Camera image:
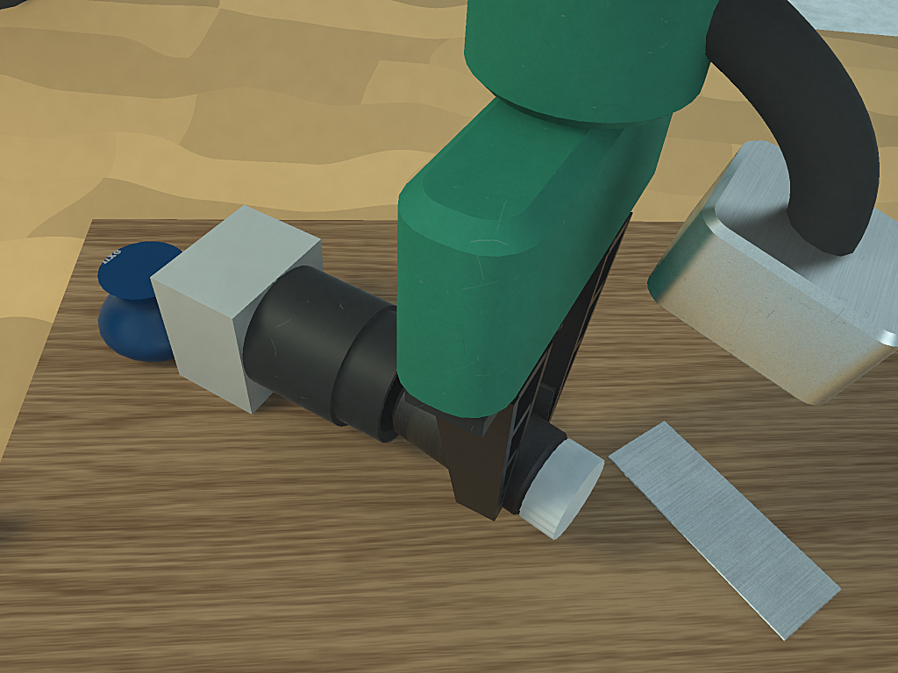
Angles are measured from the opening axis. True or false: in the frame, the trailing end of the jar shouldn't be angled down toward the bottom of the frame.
True
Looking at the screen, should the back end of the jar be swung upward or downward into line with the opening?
upward
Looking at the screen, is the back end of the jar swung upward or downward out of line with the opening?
downward
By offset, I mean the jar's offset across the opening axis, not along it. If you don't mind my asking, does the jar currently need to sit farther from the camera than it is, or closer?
farther
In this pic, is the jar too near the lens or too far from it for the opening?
Too near
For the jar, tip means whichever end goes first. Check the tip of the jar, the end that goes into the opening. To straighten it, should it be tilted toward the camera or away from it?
Toward the camera
